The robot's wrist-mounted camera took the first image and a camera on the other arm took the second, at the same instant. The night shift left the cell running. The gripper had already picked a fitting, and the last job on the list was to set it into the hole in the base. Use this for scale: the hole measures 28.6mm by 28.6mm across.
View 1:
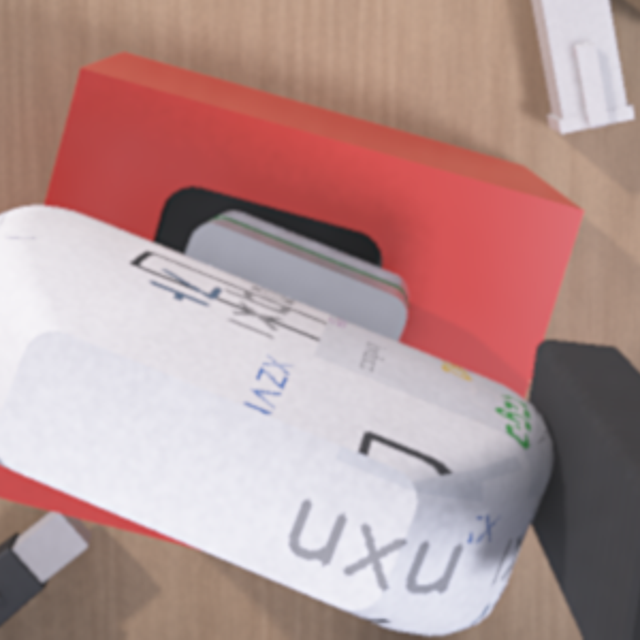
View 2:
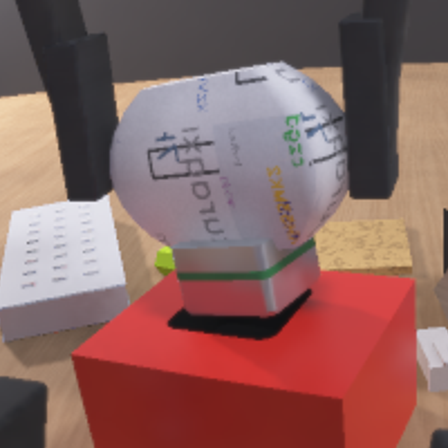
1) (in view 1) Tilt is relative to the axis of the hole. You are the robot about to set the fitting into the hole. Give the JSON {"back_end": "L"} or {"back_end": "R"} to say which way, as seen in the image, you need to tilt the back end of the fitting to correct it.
{"back_end": "R"}

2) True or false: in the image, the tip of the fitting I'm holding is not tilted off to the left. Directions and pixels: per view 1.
True

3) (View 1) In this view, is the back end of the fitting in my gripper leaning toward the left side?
Yes

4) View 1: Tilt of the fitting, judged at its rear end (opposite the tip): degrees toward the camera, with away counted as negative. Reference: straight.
5.0°

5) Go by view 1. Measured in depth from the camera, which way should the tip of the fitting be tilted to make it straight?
Toward the camera

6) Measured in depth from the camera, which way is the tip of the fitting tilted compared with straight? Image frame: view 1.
Away from the camera

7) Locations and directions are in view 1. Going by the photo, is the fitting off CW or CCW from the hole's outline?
It's off 5.0° CW.

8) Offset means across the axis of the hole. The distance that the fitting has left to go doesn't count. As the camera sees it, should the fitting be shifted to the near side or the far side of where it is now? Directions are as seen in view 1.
the near side

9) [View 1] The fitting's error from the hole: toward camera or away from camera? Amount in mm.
Away from camera, 1.2 mm.

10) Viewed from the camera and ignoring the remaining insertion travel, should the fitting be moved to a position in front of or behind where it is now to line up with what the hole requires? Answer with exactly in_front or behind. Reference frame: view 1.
in_front

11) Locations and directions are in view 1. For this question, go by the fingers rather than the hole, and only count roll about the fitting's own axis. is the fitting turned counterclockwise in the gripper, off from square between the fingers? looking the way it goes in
no

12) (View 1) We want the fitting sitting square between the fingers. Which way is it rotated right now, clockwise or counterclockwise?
Right now it's rotated clockwise, by 14.4°.

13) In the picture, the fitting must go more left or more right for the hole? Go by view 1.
More left

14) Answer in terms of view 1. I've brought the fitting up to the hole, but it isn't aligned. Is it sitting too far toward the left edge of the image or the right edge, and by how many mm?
The right edge, 4.1 mm
